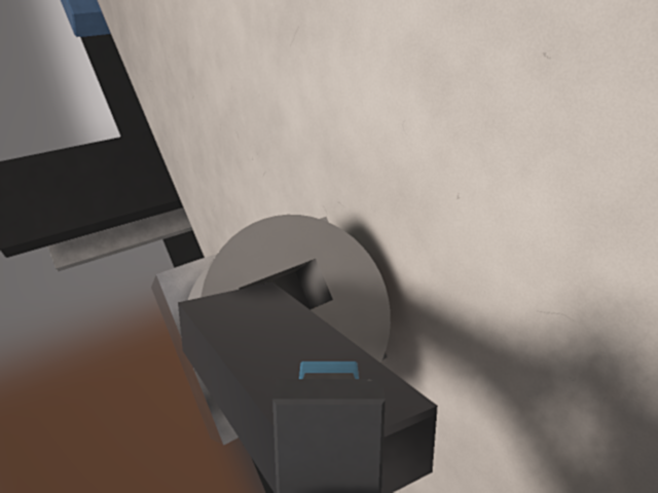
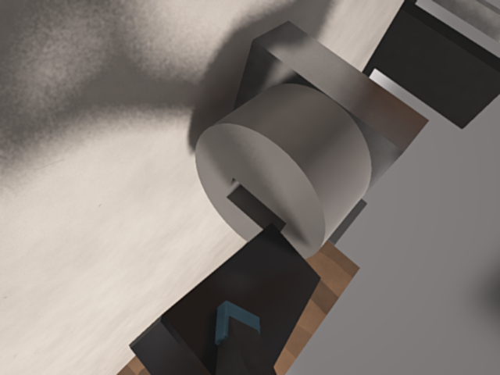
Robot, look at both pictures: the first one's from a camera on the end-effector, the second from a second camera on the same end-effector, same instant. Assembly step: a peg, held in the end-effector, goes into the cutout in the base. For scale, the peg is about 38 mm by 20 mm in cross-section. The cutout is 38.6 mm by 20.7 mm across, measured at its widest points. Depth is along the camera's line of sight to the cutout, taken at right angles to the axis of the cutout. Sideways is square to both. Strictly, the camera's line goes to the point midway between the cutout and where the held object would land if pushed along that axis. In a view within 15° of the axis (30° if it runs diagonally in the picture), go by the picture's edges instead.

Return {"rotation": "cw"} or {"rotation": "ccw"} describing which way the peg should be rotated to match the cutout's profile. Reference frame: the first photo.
{"rotation": "ccw"}
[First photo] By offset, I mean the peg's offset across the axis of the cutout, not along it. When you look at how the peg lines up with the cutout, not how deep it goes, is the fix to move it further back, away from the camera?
Yes
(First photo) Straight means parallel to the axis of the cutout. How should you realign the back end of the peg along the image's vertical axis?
Tilt it up
